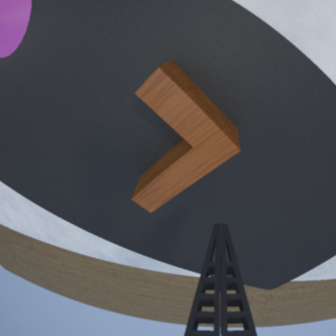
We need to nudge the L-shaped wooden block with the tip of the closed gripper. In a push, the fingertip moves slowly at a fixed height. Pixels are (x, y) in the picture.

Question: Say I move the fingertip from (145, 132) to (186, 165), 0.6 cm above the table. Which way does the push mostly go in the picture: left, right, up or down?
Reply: right

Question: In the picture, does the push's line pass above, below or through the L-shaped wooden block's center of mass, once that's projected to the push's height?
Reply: Below it

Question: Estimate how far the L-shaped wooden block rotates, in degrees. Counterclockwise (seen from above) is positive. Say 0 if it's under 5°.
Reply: 24
